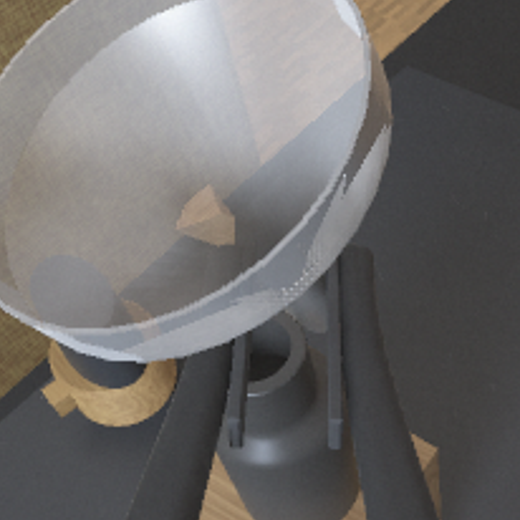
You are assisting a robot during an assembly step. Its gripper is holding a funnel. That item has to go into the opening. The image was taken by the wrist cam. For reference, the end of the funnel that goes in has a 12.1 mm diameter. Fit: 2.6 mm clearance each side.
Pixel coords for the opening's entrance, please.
(253, 348)
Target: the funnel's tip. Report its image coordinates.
(320, 310)
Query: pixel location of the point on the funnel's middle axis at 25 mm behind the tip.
(276, 260)
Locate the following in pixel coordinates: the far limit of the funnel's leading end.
(314, 292)
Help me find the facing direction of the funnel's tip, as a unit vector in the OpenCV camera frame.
[0.35, 0.44, 0.83]
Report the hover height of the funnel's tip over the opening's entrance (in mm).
12.0 mm
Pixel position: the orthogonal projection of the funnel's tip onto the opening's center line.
(242, 318)
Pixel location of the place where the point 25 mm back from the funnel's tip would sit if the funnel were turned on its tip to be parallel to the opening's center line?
(303, 234)
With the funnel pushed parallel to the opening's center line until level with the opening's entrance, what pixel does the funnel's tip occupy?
(328, 341)
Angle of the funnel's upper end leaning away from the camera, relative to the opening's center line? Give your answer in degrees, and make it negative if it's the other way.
-8
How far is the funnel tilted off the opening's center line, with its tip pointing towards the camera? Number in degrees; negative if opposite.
-8
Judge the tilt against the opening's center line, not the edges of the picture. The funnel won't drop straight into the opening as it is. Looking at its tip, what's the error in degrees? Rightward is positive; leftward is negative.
+15°
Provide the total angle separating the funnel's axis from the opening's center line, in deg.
17 deg
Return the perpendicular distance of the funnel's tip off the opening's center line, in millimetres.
16.9 mm
